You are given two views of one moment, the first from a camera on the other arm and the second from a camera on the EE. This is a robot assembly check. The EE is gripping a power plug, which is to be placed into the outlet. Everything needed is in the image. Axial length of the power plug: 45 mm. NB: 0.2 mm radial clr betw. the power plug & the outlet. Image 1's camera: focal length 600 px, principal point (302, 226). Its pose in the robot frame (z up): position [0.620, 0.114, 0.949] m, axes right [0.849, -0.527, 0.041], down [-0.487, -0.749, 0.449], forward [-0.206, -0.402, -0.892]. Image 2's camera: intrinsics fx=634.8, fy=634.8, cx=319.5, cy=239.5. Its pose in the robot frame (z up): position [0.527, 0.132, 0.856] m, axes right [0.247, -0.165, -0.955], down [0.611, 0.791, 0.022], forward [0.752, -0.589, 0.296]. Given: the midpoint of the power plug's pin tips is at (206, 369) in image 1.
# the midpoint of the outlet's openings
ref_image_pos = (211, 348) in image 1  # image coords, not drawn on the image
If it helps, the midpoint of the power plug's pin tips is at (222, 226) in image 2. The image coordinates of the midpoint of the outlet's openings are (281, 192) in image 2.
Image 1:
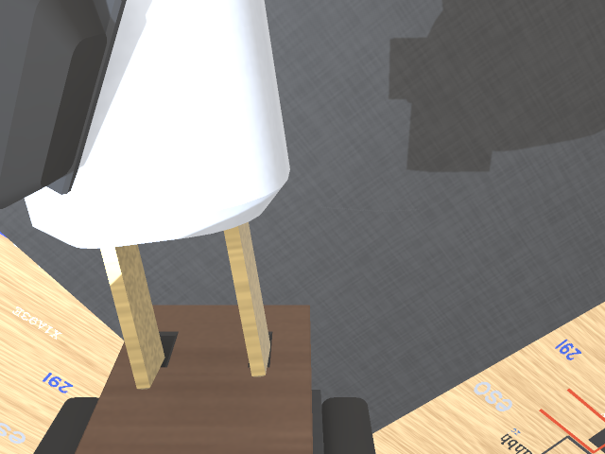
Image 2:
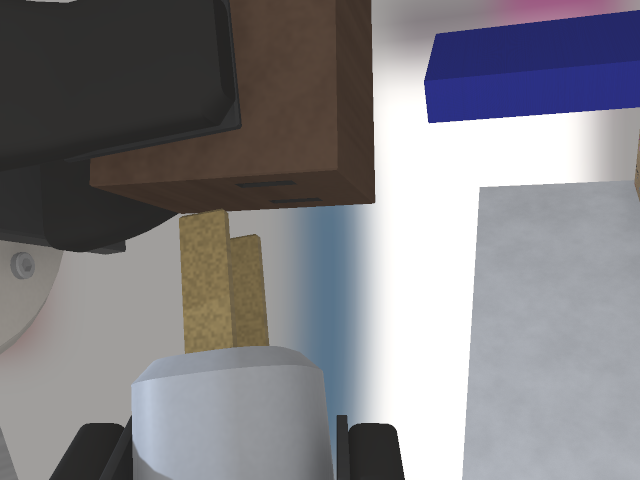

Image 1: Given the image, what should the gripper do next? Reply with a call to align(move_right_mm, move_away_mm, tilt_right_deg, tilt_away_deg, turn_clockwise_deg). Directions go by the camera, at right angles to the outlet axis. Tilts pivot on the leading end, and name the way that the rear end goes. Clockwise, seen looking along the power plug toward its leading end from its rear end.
align(0.8, 9.1, 7, -9, -1)
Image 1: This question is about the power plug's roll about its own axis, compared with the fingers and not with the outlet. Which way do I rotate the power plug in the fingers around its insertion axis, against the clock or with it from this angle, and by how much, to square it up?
With the clock, 13.3°
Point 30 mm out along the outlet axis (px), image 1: (193, 122)
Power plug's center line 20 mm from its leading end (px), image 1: (169, 199)
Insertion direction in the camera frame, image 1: [0.00, 0.90, 0.43]
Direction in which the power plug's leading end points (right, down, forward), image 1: [0.14, 0.94, 0.30]
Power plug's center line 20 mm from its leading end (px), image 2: (231, 370)
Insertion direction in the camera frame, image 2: [-0.01, -0.99, 0.11]
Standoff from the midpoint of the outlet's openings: 4.0 mm
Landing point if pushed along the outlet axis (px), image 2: (222, 197)
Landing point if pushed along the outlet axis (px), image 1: (209, 397)
